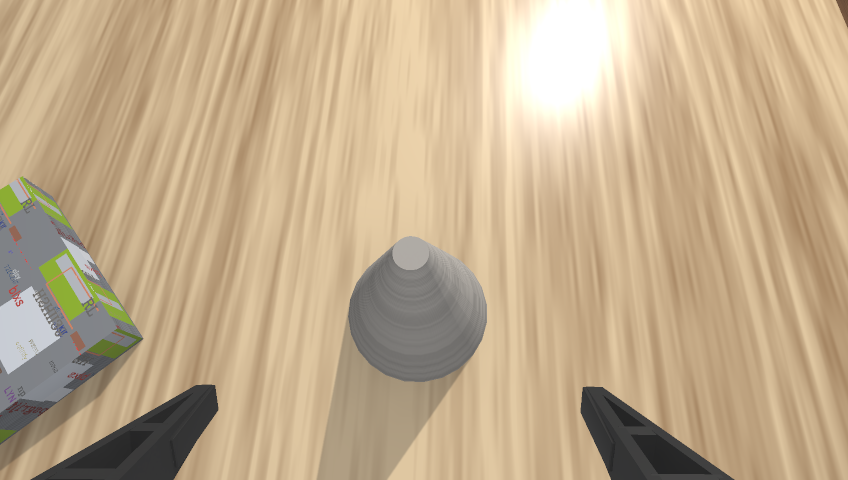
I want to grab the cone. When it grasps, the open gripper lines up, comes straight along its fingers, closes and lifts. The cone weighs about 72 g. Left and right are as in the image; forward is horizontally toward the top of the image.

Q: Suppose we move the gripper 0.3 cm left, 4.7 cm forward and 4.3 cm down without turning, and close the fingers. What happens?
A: It's held firmly, and lifts cleanly.

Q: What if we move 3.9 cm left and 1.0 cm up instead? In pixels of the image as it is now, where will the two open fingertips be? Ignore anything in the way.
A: (50, 393) and (435, 395)

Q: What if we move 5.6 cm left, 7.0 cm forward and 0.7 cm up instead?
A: (72, 167) and (379, 165)

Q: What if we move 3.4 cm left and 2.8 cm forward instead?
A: (119, 299) and (450, 299)
